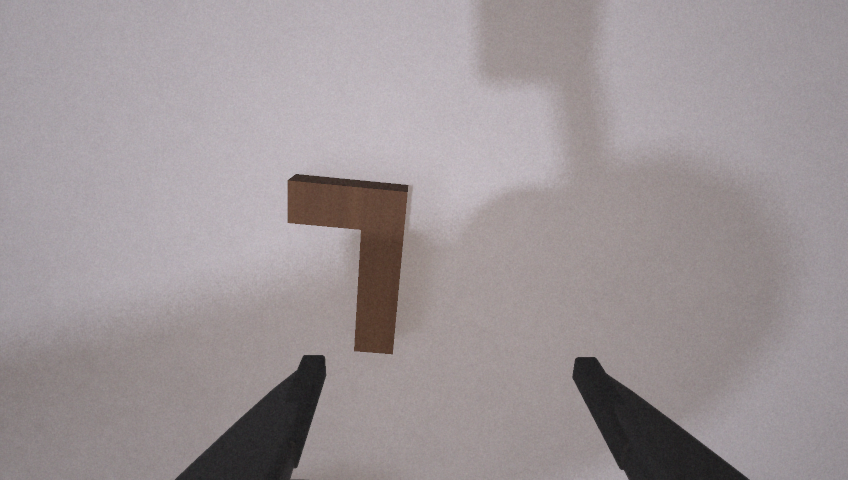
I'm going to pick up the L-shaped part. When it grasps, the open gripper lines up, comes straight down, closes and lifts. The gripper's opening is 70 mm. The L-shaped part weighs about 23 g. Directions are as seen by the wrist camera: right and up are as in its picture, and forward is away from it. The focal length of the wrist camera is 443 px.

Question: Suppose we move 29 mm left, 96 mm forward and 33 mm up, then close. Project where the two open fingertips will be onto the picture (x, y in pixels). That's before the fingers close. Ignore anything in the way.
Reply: [310, 244] and [451, 245]

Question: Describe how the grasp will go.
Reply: It's held firmly, and lifts cleanly.
